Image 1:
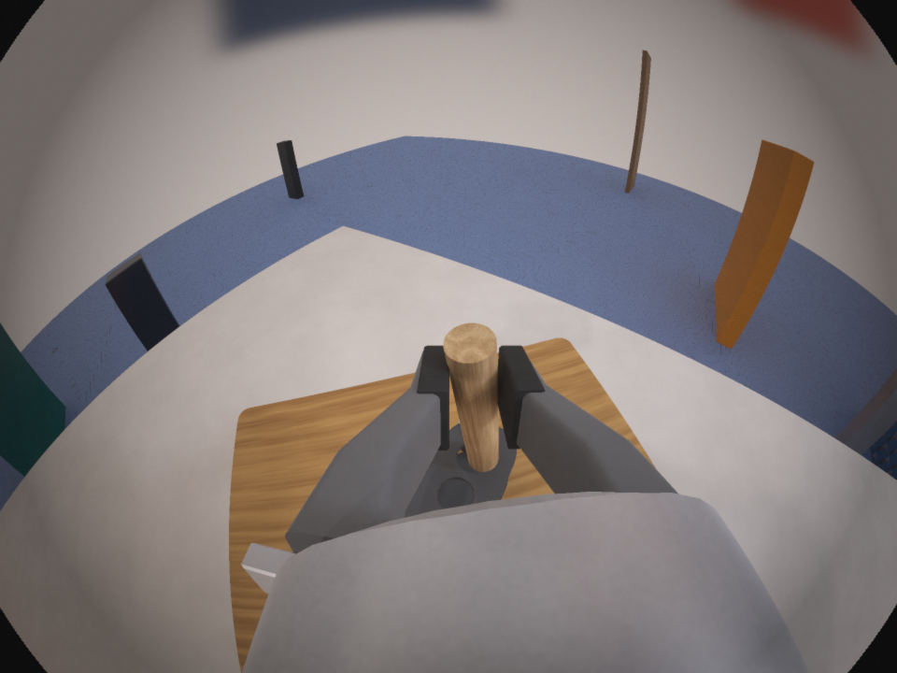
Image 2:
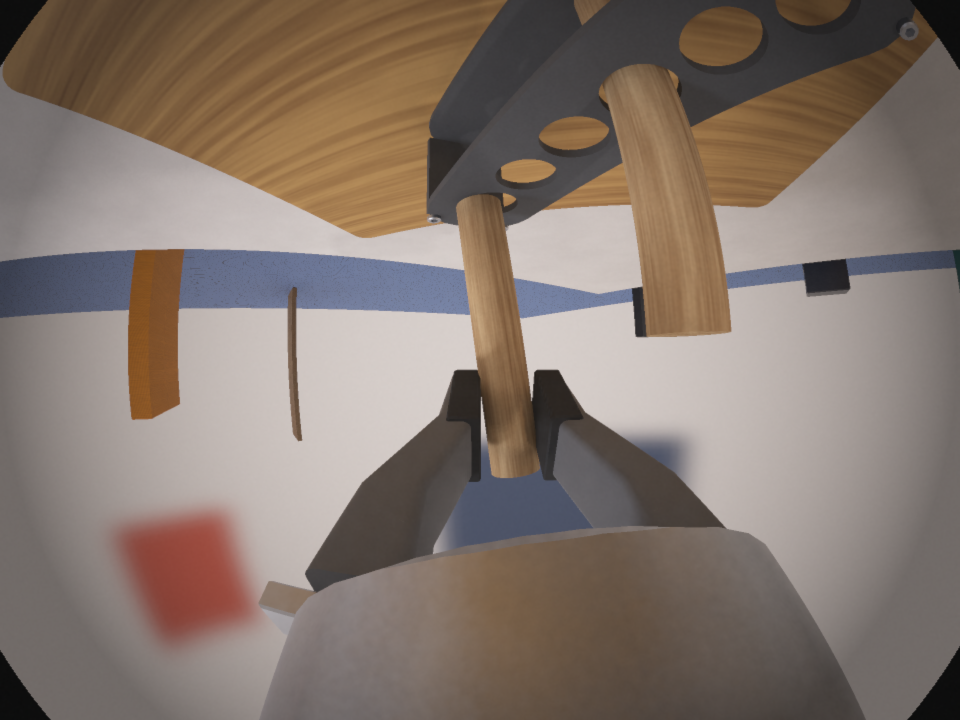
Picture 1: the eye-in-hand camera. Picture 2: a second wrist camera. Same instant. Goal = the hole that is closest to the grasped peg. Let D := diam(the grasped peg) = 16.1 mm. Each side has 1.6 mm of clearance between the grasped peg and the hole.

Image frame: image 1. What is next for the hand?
Swing the grasped peg's back end 5° to the right and 4° further from the camera, pivoting on its tip. Shift the grasped peg 4.8 mm to the left. Then push it straight in.
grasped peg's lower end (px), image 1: (483, 458)
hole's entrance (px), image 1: (474, 457)
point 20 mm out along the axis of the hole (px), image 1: (475, 439)
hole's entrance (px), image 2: (491, 204)
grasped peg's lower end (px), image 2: (478, 205)
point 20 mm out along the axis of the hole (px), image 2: (494, 255)
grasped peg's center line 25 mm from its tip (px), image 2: (488, 269)
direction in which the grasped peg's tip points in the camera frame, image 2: [-0.13, -0.99, 0.07]
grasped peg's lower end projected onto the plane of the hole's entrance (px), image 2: (478, 203)
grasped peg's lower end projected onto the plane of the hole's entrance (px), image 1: (483, 458)
